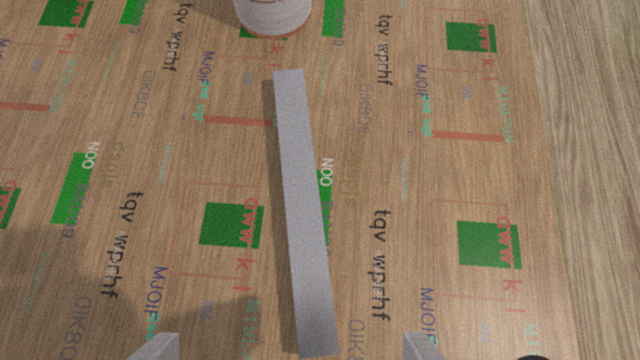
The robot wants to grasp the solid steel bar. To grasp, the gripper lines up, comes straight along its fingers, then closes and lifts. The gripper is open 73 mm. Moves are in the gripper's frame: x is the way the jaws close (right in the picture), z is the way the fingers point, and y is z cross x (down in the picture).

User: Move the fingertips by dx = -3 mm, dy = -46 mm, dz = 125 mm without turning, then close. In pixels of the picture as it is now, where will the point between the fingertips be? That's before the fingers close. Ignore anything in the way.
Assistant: (301, 197)

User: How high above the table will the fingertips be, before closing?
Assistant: 10 mm

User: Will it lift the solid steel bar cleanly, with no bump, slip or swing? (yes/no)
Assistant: yes
